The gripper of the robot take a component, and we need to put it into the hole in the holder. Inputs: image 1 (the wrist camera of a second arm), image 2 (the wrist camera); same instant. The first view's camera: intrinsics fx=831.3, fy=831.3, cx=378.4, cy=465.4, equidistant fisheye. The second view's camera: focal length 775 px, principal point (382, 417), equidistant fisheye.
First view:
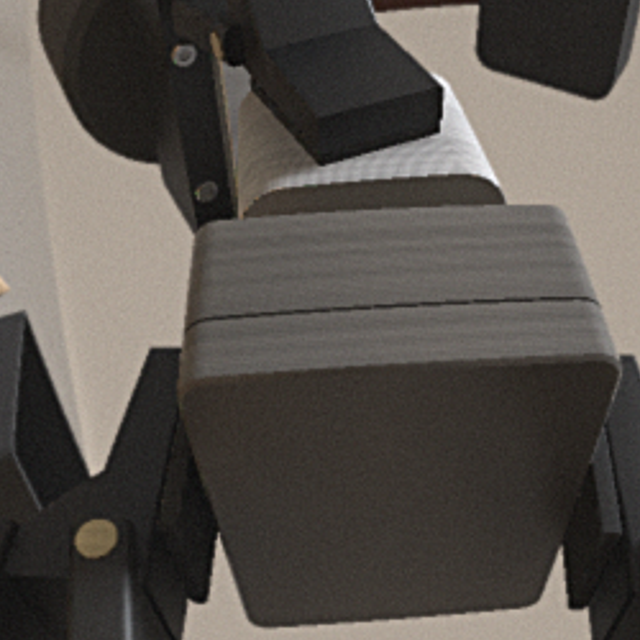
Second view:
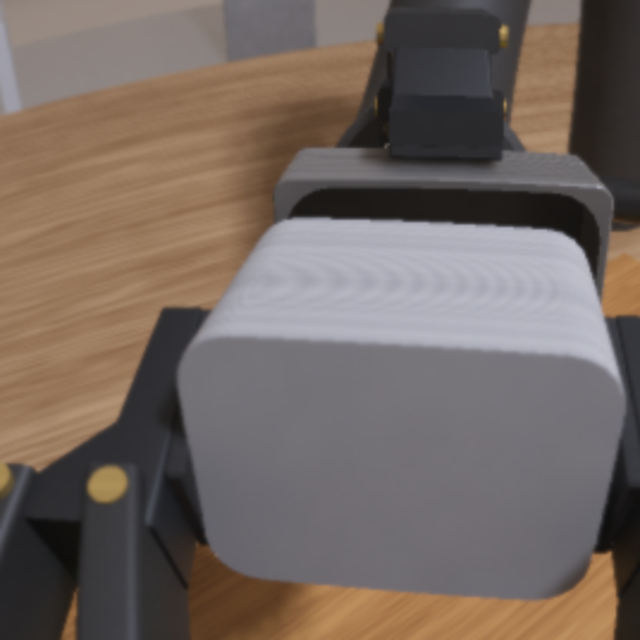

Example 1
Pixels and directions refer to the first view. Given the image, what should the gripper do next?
Swing the component's tail end 4° right and 4° closer to the camera, pivoting on its leading end. Move the component 4 mm closer to the camera. Then guide it straight in.

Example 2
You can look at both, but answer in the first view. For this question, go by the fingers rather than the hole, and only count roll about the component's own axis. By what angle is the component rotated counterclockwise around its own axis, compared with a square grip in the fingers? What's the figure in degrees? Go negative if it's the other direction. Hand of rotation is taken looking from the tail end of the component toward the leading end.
0

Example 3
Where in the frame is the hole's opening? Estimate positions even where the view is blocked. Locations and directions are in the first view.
(382, 371)

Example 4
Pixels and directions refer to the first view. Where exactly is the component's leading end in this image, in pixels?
(376, 320)

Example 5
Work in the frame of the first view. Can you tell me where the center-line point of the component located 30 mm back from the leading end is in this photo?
(353, 212)

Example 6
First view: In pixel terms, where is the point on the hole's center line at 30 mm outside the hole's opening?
(366, 231)

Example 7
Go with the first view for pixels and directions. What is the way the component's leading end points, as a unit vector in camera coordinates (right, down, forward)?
[0.14, 0.76, -0.63]

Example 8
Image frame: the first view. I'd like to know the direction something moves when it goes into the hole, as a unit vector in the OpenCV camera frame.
[0.08, 0.82, -0.57]

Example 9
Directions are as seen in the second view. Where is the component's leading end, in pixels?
(418, 335)

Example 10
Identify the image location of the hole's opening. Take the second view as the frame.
(441, 303)

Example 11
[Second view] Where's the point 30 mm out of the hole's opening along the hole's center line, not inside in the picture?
(447, 392)

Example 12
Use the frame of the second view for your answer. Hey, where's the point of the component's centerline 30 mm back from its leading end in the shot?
(399, 456)

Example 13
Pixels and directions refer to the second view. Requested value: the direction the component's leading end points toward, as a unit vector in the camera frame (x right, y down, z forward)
[0.12, -0.57, 0.81]

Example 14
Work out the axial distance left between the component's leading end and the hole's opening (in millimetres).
13 mm

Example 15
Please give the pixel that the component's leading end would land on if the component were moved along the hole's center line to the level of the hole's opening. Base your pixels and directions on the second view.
(418, 301)

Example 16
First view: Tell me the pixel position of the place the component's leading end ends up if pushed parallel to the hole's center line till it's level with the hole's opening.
(384, 389)
